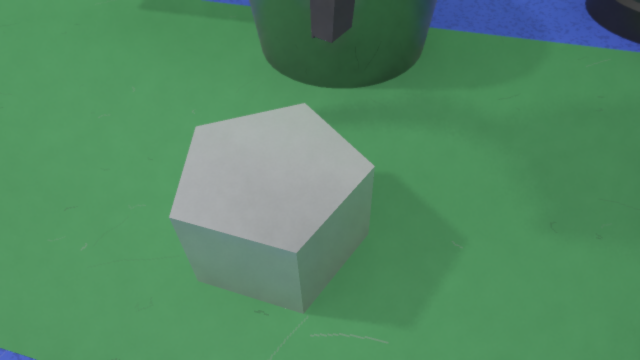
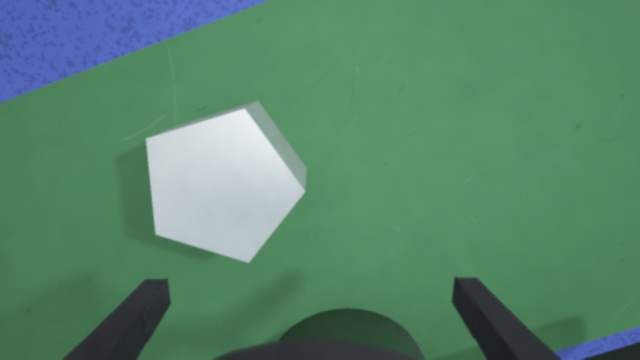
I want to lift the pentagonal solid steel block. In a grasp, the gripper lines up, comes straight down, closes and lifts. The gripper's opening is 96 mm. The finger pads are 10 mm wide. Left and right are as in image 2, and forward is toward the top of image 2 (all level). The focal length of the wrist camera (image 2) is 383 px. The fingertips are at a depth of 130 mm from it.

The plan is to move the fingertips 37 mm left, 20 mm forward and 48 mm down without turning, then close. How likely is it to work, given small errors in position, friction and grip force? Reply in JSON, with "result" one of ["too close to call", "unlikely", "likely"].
{"result": "likely"}

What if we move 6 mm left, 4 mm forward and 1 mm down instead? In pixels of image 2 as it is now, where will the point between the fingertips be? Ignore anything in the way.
[295, 277]

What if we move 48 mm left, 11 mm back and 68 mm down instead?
[218, 236]

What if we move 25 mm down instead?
[312, 255]

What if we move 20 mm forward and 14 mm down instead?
[311, 218]

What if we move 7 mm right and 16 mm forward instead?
[333, 248]
